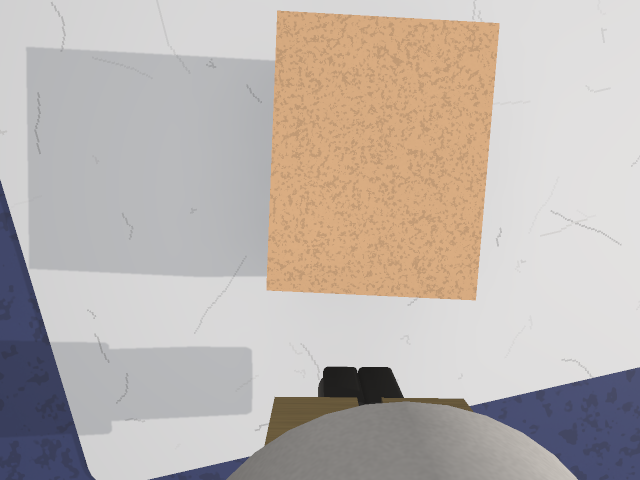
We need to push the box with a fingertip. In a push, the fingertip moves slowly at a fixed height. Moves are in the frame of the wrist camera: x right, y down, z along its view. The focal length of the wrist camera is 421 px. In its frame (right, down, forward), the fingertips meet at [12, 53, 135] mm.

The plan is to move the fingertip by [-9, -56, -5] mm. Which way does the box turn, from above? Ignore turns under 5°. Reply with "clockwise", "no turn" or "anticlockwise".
clockwise

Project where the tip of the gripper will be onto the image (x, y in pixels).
[328, 228]

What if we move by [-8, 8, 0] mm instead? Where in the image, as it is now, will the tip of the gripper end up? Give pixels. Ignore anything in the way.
[332, 429]

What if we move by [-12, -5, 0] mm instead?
[317, 388]

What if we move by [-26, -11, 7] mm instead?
[279, 364]

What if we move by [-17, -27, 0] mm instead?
[304, 320]
